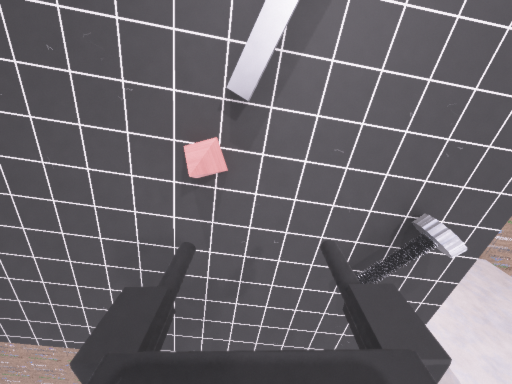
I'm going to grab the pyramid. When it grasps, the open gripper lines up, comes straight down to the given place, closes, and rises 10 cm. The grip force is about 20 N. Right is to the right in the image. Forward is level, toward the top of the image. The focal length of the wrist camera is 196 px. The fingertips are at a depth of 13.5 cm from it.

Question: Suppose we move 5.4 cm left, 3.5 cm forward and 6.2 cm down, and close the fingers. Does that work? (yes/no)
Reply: yes

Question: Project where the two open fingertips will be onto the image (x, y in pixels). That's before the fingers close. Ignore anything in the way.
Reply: (150, 171) and (244, 170)

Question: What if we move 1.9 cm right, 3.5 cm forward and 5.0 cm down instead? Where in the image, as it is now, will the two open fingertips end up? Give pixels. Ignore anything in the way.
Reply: (230, 176) and (330, 174)

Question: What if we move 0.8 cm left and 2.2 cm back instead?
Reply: (189, 272) and (305, 271)

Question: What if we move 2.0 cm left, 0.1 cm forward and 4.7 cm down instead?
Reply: (188, 212) and (282, 211)

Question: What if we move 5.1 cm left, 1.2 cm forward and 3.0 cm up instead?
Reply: (78, 267) and (241, 264)
